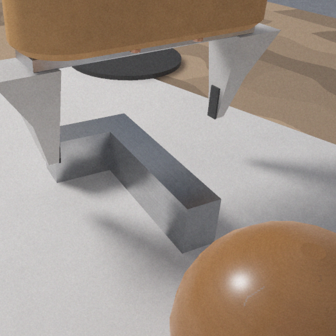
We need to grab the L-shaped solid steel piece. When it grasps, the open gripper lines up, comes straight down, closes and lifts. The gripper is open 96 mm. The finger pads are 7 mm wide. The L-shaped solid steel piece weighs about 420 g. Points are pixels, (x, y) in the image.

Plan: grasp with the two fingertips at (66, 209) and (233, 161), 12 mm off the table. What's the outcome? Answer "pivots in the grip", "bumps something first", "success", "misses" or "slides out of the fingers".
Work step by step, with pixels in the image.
Way in: clear.
The fingers overlap it by 12 mm from their tips.
Width at the pads: 16 mm
Once gripped, the pads press on it head-on.
Weight: about 420 g
Center of mass: (129, 167), 20 mm horizontally from the middle of where it's gripped
The pads can hold that.
Answer: success
